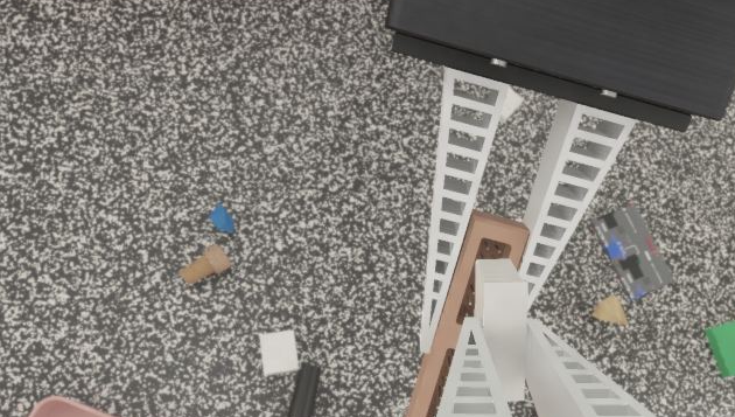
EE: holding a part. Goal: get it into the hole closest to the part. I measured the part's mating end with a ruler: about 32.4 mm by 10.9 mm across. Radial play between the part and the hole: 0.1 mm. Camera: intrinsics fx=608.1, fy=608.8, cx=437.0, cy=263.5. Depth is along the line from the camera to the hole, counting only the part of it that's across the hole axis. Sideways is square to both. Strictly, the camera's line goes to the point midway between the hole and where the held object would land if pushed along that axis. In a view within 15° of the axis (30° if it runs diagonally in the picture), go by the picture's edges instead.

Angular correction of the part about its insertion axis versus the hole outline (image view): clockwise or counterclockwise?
clockwise
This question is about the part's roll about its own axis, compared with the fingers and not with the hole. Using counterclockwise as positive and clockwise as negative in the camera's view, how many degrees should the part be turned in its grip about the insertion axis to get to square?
-3°
